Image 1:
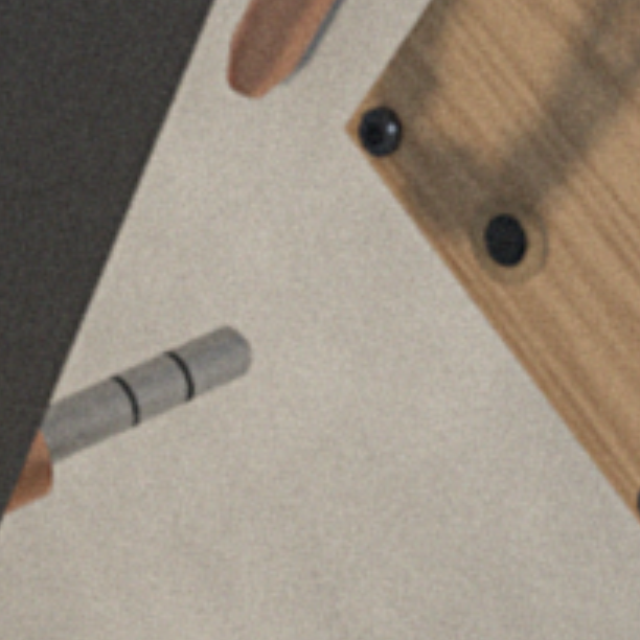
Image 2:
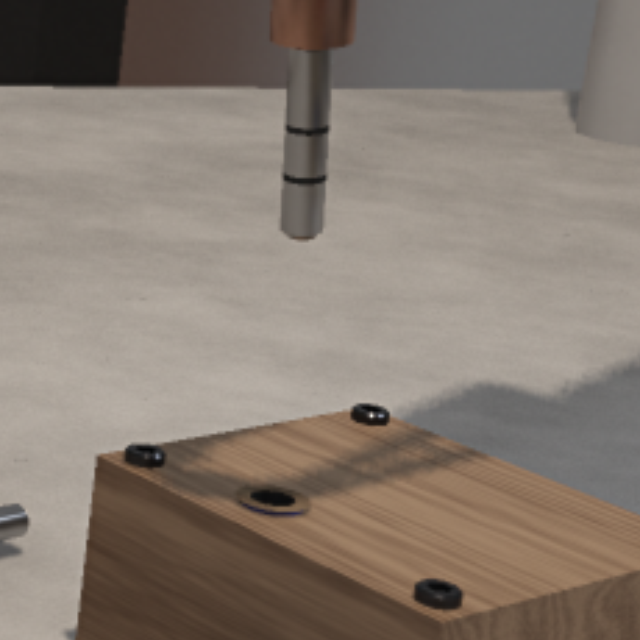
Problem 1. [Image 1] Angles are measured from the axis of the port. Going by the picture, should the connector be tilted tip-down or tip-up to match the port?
tip-down
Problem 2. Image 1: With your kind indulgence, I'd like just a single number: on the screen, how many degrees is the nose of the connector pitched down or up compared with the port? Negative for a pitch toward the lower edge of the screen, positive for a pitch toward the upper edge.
+5°
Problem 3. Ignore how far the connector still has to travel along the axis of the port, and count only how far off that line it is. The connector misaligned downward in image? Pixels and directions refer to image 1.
Yes
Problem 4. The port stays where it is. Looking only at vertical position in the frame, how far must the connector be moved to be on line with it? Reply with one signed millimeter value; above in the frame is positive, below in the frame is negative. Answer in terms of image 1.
+2 mm
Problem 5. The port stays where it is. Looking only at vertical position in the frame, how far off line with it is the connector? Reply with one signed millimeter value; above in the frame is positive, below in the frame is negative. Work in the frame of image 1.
-2 mm
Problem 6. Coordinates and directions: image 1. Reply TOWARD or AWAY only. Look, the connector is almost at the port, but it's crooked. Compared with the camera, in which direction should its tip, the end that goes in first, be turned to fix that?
AWAY
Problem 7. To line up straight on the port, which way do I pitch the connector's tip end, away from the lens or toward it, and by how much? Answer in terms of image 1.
Away from the lens, 7°
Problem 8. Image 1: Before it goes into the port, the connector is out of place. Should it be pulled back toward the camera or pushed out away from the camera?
Pulled back
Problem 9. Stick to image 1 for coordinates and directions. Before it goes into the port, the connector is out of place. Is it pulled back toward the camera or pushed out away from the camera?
Pushed out
